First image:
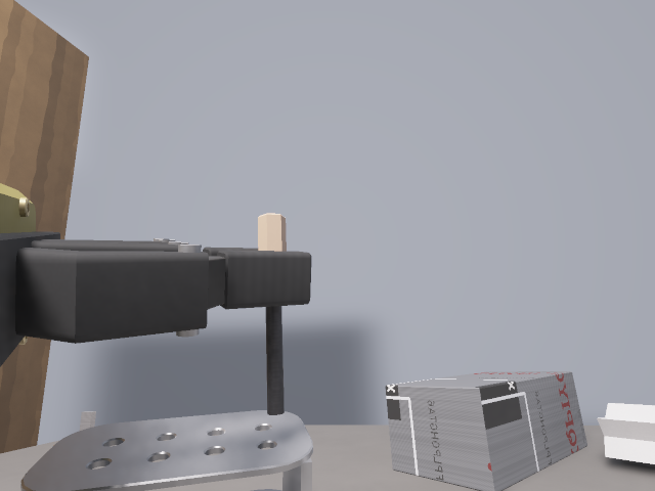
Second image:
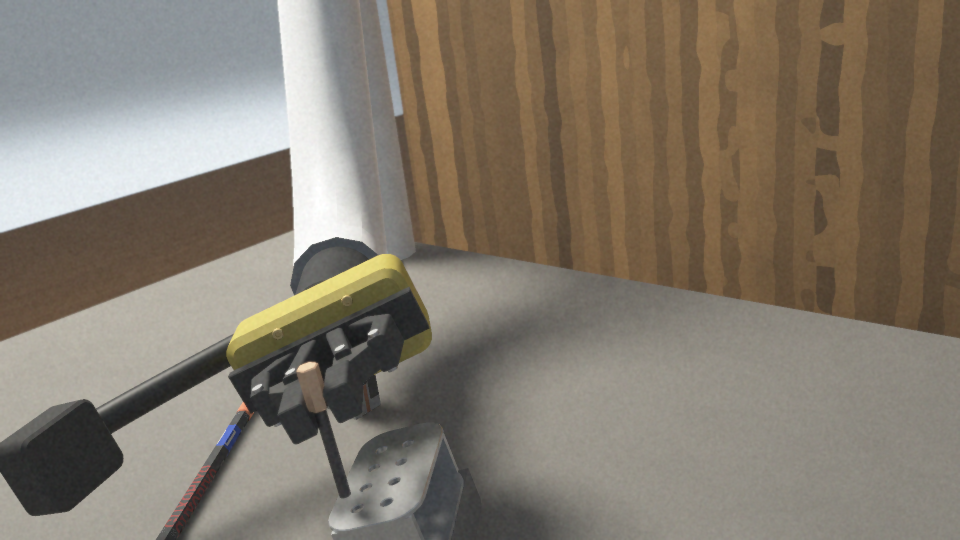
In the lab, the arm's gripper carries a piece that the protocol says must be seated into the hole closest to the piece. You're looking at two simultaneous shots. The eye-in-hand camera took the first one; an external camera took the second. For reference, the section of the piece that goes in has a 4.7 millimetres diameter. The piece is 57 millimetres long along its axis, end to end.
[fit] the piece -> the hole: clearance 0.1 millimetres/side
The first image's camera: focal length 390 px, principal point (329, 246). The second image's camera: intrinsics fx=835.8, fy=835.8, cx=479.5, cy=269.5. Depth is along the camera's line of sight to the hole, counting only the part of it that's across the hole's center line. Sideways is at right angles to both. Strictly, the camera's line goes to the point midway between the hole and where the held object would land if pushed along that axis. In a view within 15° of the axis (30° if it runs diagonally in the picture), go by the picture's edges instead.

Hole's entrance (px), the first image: (266, 444)
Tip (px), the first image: (275, 413)
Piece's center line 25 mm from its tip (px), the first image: (274, 322)
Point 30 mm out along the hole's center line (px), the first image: (267, 335)
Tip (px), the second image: (345, 494)
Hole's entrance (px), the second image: (357, 508)
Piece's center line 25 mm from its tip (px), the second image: (328, 440)
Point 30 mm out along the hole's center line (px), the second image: (328, 445)
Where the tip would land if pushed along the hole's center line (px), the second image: (353, 512)
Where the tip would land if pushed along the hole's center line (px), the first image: (275, 445)
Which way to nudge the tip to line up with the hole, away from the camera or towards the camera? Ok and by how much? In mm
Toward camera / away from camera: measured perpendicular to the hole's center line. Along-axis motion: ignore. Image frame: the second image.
Away, 1.5 mm
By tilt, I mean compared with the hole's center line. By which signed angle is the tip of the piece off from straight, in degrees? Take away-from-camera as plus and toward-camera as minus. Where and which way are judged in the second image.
+3°
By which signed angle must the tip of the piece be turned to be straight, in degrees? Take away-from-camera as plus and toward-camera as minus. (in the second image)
-3°
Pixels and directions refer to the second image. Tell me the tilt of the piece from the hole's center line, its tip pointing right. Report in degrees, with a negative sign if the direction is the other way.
-7
